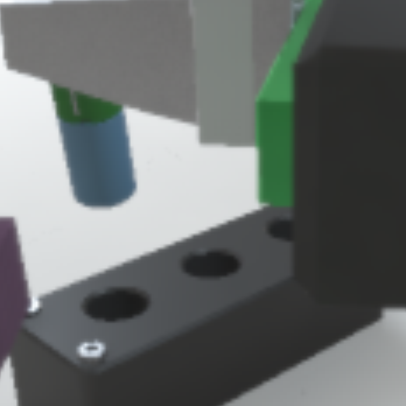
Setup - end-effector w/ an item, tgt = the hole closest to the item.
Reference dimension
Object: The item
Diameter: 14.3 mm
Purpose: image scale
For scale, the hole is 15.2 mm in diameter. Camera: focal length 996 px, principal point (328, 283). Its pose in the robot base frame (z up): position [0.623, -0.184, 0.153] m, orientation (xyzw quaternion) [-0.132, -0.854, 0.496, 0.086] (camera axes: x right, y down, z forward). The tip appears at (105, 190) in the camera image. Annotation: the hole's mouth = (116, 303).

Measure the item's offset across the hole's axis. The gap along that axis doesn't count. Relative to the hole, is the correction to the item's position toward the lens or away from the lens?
Away from the lens

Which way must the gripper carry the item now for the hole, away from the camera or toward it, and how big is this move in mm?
Away from the camera, 2.8 mm.

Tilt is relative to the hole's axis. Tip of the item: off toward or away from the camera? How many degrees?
Away, 12°

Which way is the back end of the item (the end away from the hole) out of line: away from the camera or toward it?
Toward it

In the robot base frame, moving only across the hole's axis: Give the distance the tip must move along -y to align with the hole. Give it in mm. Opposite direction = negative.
2.8

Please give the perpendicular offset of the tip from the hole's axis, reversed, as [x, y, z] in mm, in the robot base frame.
[-0.2, -2.8, 0.0]

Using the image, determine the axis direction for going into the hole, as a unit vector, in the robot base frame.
[0.00, 0.00, -1.00]

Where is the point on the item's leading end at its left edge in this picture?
(73, 195)

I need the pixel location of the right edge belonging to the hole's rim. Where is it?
(147, 300)

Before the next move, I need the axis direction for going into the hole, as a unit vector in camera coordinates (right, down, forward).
[-0.02, 0.87, 0.49]

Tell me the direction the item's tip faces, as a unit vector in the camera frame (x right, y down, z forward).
[0.00, 0.75, 0.66]

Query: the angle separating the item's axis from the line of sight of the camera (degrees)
55

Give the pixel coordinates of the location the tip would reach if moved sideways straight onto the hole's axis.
(104, 186)

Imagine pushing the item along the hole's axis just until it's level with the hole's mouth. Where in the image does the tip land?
(117, 309)

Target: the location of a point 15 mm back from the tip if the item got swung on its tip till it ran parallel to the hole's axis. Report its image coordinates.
(98, 128)
